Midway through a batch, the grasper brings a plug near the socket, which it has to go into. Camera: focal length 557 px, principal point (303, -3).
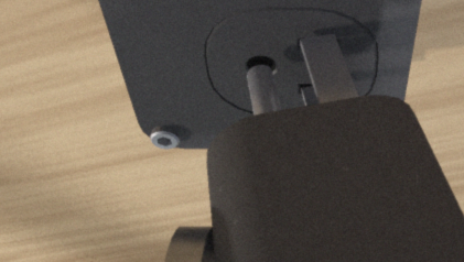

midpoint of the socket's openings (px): (291, 67)
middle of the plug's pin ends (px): (290, 67)
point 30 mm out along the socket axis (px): (285, 213)
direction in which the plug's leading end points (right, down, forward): [-0.21, -0.59, 0.78]
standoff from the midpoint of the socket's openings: 2 mm
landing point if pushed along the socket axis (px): (290, 58)
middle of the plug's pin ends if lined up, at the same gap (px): (291, 76)

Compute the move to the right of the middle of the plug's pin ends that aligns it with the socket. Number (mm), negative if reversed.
0

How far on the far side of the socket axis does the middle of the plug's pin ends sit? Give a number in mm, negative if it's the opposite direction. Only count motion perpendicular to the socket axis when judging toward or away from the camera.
-2

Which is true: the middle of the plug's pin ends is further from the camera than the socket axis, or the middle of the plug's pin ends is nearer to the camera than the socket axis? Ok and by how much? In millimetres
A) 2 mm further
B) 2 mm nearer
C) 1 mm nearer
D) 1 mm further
B

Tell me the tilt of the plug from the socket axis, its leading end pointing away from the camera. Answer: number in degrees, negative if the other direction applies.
+4

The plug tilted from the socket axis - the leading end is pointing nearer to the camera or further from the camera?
further

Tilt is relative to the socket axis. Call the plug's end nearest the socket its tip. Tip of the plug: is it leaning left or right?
Left.

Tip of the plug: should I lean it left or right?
Right.
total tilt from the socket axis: 13 deg
